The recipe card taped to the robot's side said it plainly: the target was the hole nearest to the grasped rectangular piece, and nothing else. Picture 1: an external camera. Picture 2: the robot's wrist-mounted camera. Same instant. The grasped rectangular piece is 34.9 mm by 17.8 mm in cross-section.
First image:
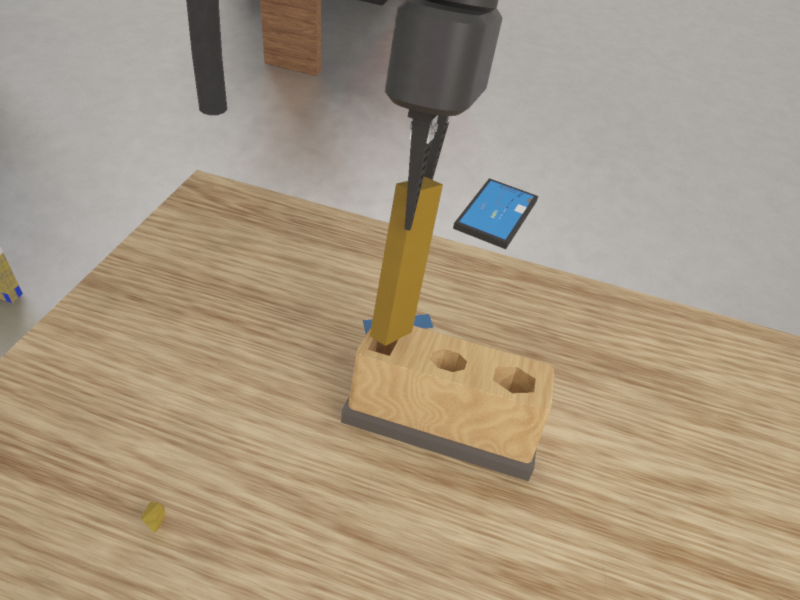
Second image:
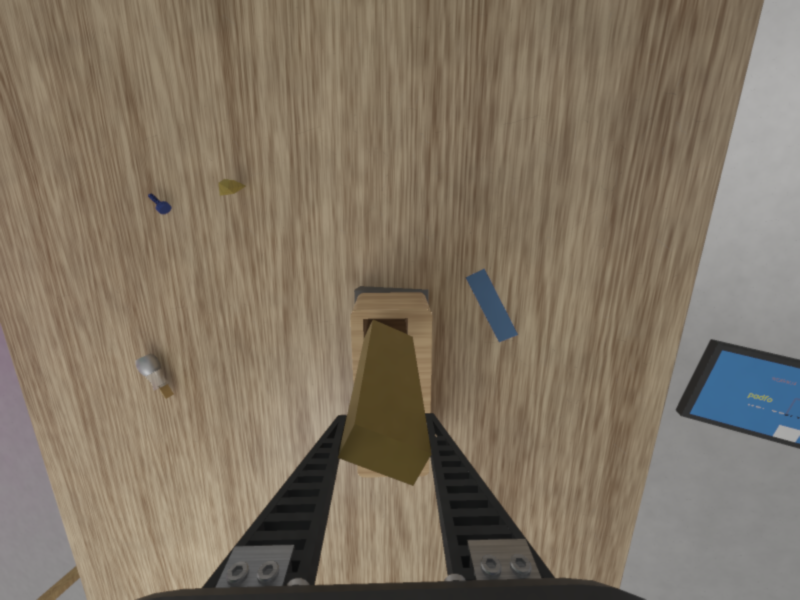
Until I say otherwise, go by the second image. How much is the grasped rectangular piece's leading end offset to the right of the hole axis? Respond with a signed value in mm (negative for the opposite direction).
2

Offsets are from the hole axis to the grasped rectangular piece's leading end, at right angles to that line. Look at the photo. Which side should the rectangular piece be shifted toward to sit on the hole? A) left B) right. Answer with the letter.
A

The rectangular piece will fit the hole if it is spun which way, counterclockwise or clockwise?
counterclockwise

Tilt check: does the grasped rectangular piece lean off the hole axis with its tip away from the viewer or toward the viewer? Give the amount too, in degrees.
0 degrees

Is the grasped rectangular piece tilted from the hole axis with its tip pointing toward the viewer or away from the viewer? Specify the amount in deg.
0 degrees

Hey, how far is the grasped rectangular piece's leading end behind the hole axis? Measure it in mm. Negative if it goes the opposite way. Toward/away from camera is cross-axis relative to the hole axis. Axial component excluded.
4

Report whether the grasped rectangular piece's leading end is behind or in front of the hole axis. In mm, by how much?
behind, 4 mm

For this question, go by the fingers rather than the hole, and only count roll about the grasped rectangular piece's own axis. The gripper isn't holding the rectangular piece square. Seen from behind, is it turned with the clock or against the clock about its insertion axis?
It's turned with the clock.

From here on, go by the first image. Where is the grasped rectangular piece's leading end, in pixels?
[391, 334]

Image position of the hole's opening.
[384, 341]

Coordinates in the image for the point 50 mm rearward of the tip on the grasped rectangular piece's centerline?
[400, 282]

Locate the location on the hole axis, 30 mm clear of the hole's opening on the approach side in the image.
[390, 312]

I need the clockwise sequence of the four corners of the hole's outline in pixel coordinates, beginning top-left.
[379, 328], [401, 334], [389, 356], [367, 349]

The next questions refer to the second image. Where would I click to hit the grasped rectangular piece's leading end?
[388, 337]

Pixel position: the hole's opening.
[385, 329]

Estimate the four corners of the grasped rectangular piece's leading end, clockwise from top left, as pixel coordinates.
[372, 319], [412, 336], [403, 355], [363, 338]

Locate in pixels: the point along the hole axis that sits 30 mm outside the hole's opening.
[384, 343]

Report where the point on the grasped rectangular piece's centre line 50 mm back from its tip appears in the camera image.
[387, 365]

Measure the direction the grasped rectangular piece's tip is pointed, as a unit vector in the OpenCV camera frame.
[-0.02, -0.26, 0.97]

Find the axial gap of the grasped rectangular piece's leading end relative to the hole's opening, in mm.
8 mm

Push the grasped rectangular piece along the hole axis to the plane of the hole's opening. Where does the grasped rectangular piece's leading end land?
[388, 334]

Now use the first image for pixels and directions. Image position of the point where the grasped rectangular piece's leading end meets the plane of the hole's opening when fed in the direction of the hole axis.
[389, 341]

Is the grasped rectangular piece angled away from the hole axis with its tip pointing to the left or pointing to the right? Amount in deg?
0 degrees
